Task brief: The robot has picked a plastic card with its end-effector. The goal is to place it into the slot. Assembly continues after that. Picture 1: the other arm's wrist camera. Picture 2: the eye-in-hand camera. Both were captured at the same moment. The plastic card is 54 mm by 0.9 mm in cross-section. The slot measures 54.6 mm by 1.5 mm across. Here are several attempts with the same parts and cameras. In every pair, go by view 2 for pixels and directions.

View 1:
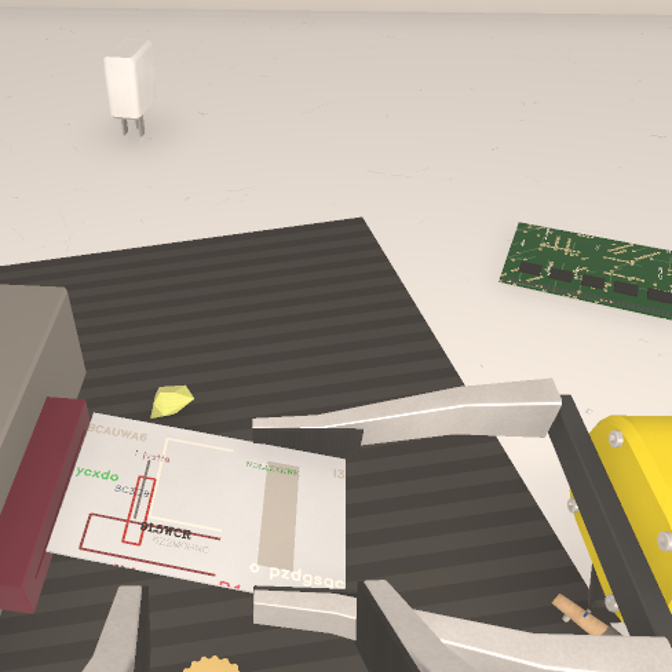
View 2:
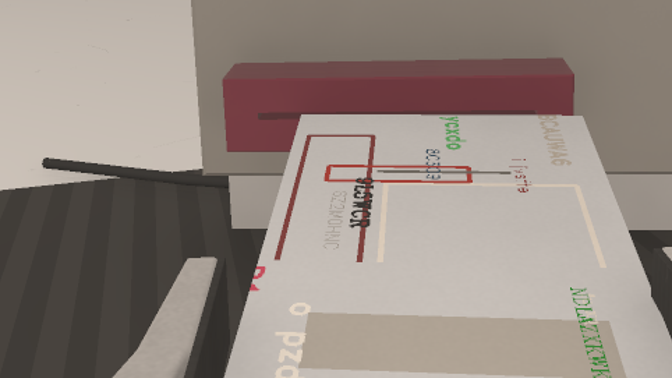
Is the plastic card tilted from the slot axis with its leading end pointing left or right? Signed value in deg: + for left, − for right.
-1
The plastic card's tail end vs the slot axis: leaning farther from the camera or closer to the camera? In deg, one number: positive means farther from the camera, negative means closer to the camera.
8
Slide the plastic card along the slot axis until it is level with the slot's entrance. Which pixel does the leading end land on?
[439, 115]

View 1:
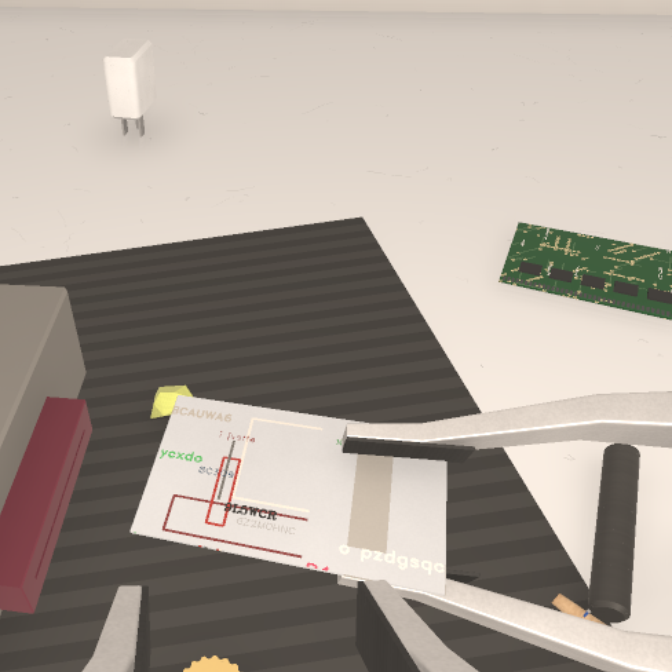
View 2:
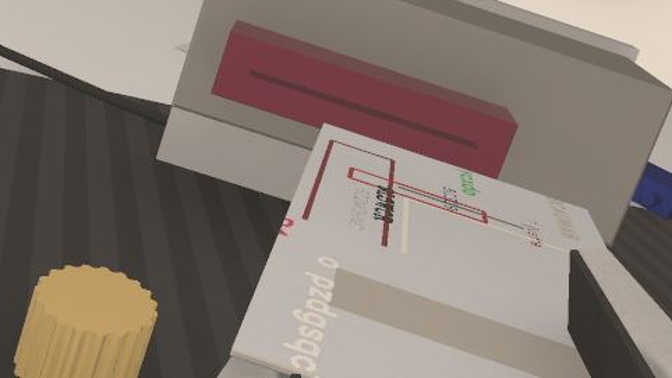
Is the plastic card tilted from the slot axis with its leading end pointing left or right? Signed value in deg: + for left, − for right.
-5
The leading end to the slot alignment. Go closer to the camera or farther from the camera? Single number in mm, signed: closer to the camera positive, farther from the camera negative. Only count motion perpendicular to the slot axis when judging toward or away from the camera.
8.0
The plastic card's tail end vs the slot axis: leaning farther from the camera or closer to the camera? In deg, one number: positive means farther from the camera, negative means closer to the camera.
-3
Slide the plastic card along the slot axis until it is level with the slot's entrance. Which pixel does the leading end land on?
[438, 126]

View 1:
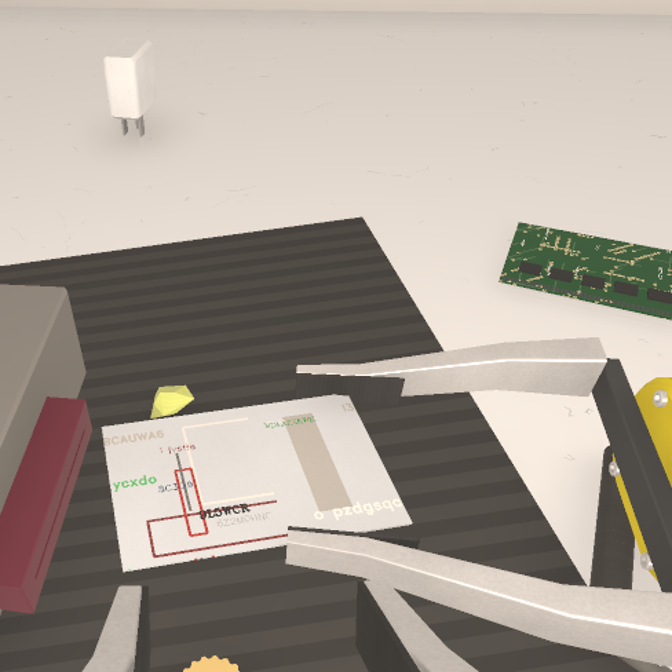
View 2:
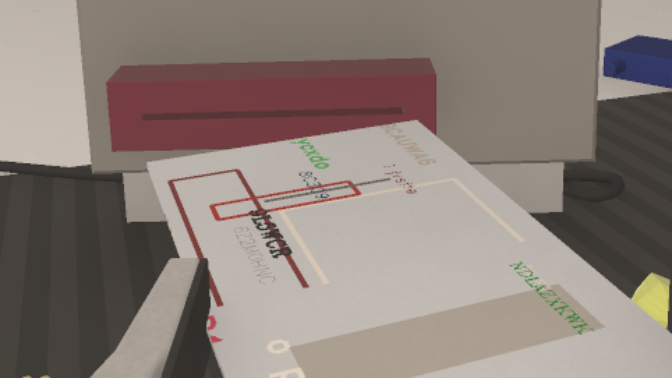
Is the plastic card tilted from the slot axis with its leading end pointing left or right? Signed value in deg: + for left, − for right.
20
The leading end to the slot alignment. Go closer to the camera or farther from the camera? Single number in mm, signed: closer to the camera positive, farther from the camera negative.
0.1
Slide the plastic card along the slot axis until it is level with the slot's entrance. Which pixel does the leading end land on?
[291, 117]

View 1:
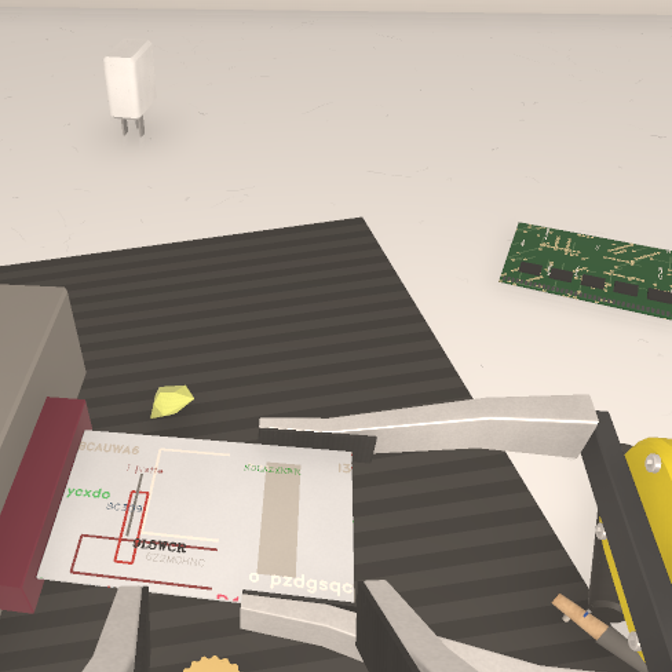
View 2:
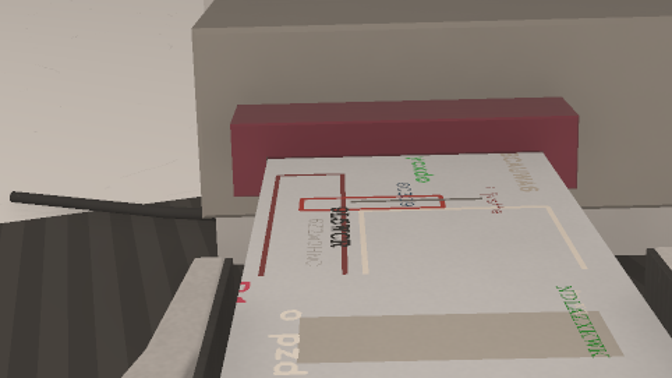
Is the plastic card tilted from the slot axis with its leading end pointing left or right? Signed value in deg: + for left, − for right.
0
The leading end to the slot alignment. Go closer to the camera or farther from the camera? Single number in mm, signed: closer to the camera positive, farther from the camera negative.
0.0
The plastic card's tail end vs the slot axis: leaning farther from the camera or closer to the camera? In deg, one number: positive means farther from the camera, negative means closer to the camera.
0
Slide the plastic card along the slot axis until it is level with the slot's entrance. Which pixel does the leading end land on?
[404, 157]

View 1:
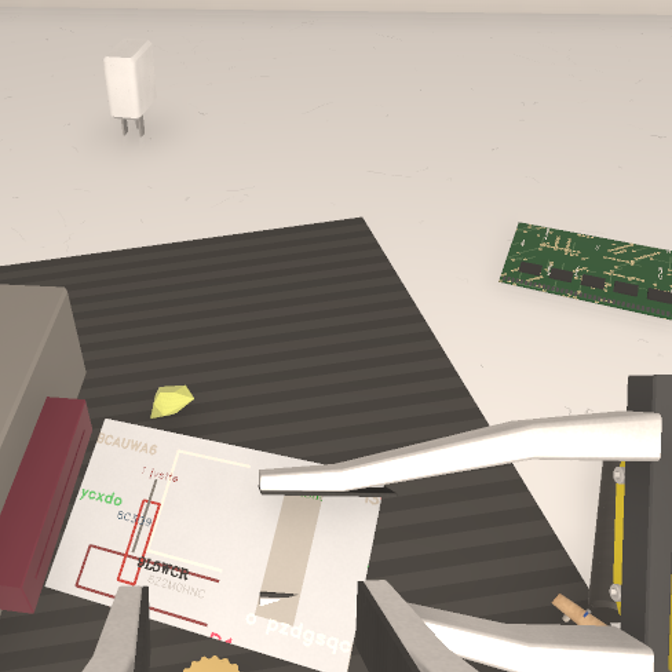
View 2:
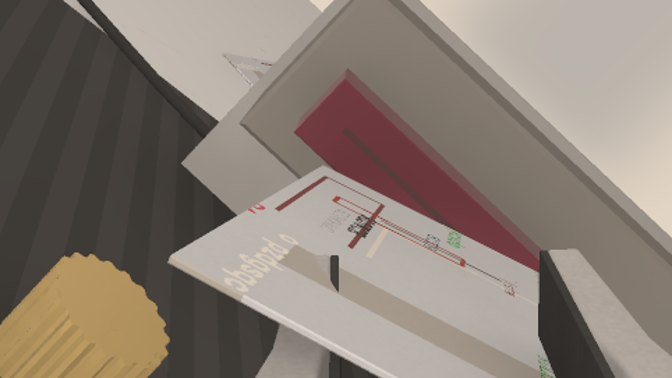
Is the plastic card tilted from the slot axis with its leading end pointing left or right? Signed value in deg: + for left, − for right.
-5
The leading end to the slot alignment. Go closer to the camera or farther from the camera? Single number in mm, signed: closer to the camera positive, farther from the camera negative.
-0.2
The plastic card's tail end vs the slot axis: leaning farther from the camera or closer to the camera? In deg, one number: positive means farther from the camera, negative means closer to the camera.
-10
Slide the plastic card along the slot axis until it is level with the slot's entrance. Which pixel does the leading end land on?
[443, 220]
